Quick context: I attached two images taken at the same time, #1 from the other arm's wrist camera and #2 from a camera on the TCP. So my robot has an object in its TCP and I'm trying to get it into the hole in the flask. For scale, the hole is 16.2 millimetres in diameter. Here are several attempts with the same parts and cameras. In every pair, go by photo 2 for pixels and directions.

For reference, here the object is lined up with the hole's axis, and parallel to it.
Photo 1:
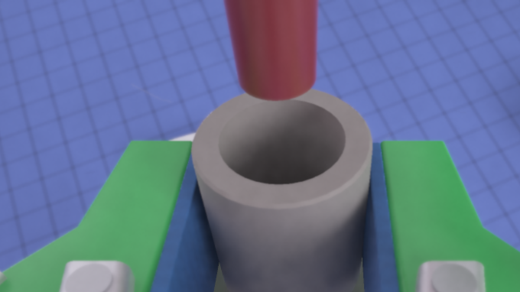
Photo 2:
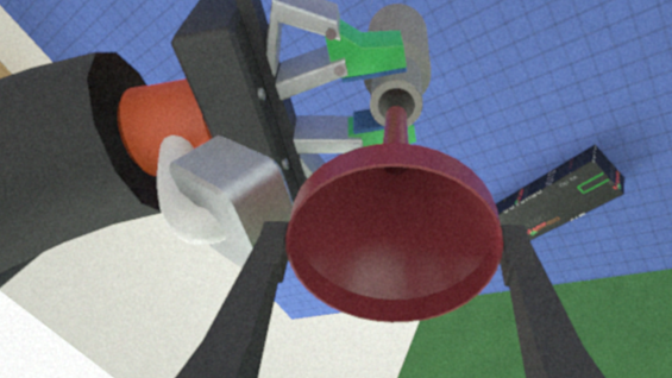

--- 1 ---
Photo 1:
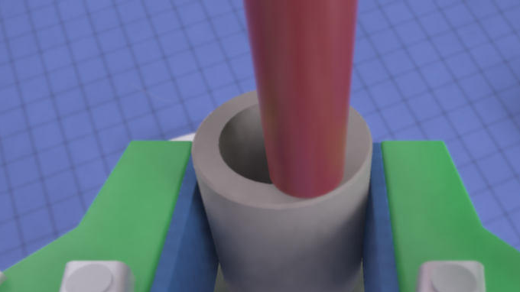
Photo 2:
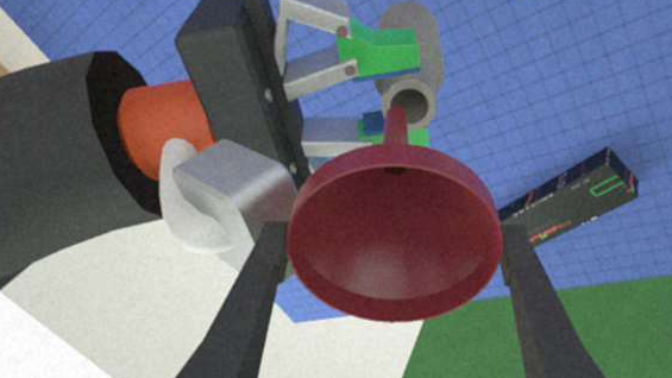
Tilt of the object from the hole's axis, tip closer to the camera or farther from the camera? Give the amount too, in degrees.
0.0°
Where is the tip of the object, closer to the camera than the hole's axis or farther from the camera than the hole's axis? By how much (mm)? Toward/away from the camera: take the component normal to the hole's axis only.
Farther, 4.0 mm
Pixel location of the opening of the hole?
(409, 106)

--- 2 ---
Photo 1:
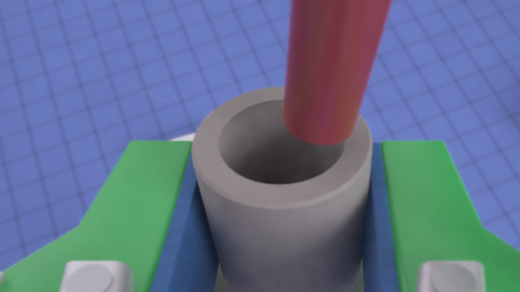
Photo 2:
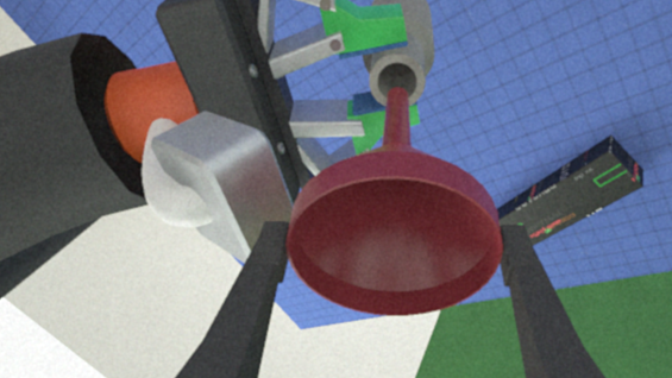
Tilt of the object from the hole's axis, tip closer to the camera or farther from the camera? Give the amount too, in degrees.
Closer, 8.5°
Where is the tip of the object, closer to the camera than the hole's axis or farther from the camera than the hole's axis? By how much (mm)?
Farther, 4.7 mm
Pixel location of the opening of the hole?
(397, 82)
